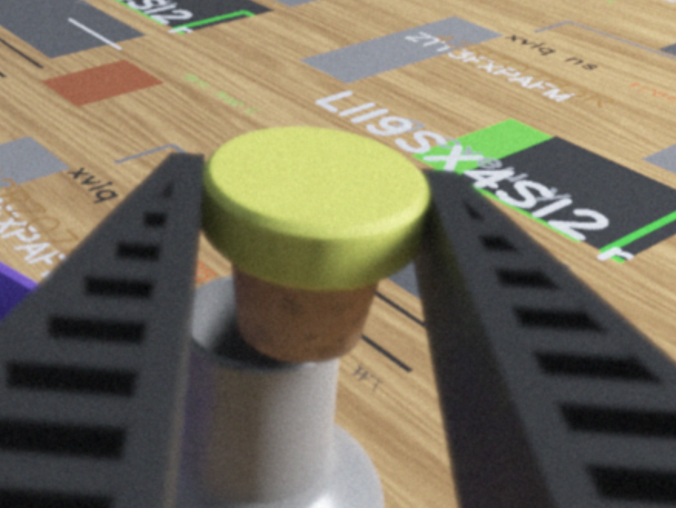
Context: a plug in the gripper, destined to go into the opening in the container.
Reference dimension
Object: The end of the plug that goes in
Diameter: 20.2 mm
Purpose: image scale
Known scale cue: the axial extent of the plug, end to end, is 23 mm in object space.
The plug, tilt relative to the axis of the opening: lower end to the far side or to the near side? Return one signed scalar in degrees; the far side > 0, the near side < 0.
-1
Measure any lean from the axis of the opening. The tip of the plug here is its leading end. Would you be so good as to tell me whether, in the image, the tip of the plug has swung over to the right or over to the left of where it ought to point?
It has swung 2° over to the left.
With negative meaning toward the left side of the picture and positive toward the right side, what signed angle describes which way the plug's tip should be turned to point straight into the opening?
+2°
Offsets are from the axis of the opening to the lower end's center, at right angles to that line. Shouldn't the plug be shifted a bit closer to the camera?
No
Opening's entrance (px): (258,318)
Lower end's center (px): (298,324)
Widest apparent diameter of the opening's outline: 145 px
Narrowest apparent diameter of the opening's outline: 86 px
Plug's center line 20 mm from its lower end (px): (312,195)
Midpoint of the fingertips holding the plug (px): (308,199)
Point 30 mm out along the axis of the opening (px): (268,128)
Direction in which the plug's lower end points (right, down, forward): [-0.04, 0.90, 0.43]
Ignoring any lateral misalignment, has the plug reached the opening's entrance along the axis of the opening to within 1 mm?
No
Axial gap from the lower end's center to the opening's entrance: 3.5 mm
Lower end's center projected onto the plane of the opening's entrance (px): (297,345)
